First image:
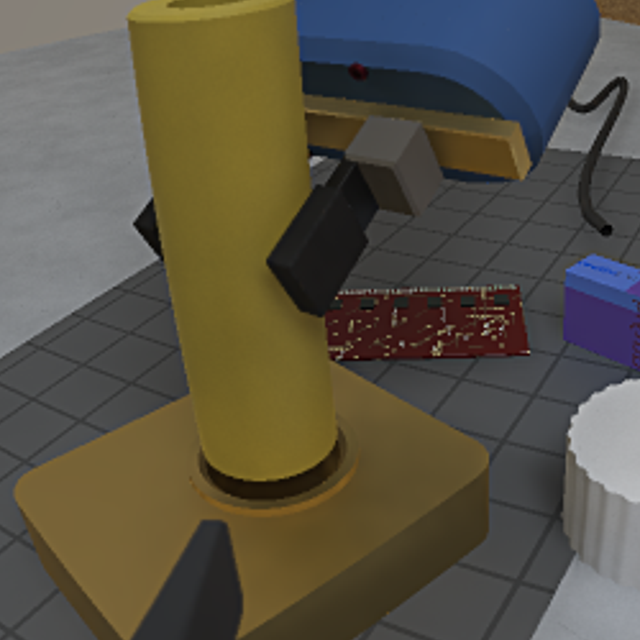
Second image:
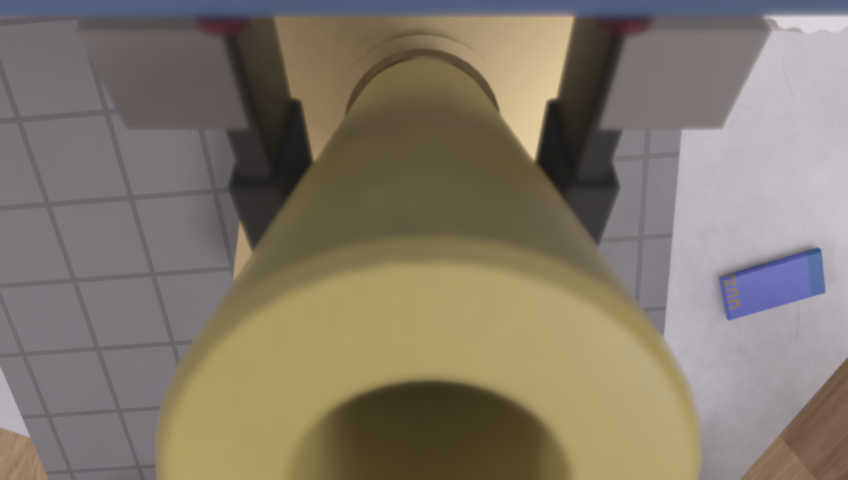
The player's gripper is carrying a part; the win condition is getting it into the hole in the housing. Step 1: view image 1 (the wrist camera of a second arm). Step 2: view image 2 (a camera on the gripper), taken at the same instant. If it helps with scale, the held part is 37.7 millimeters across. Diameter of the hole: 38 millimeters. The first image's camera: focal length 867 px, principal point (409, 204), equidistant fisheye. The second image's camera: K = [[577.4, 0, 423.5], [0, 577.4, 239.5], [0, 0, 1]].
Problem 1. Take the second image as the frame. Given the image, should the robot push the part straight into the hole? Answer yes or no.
Yes. It's lined up and straight, so guide it straight in.
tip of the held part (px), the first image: (269, 436)
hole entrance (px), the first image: (271, 450)
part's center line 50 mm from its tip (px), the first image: (243, 275)
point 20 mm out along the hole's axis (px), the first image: (261, 392)
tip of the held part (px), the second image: (422, 135)
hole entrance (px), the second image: (422, 131)
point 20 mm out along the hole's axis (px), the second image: (422, 148)
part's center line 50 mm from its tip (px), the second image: (423, 194)
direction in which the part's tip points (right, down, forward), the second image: [-0.01, -0.38, 0.93]
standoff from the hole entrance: 5.2 mm
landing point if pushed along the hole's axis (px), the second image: (422, 131)
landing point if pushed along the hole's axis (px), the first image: (271, 451)
